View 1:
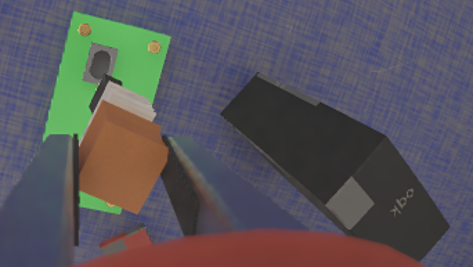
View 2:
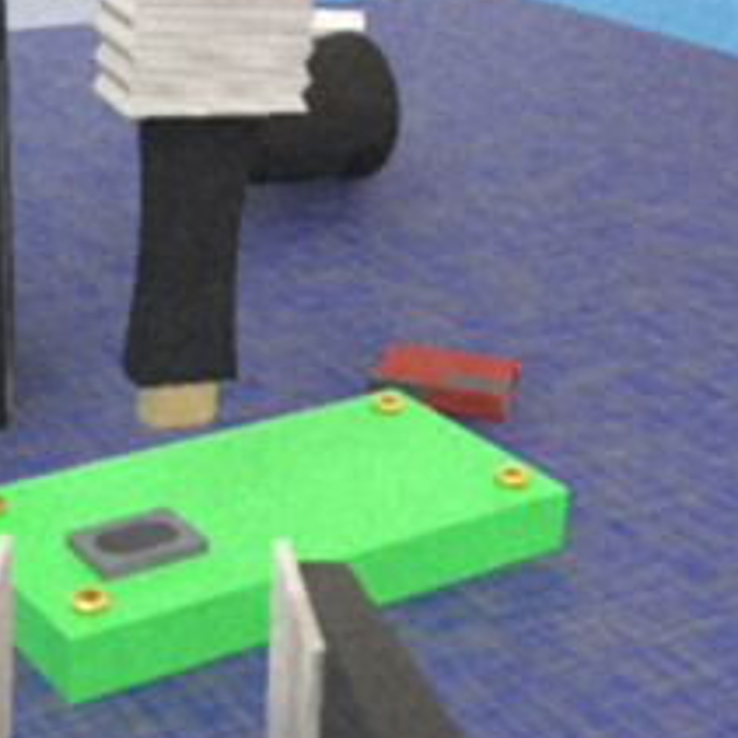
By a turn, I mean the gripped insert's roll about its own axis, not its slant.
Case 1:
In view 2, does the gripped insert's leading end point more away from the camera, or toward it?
away

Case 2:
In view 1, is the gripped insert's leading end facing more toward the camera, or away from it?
away

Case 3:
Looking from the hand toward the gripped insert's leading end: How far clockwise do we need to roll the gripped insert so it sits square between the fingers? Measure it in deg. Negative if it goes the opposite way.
-23
